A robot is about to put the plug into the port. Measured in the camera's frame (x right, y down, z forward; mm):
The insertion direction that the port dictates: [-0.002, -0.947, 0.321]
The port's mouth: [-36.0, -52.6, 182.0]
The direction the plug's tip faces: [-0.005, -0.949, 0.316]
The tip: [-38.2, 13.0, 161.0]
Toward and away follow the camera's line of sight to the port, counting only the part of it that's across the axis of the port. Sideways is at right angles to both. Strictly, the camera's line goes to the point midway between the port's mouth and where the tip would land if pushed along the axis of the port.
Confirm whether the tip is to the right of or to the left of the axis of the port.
left
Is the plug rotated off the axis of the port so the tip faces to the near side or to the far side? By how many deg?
0°
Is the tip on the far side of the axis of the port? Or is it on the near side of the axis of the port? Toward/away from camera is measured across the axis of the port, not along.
far side
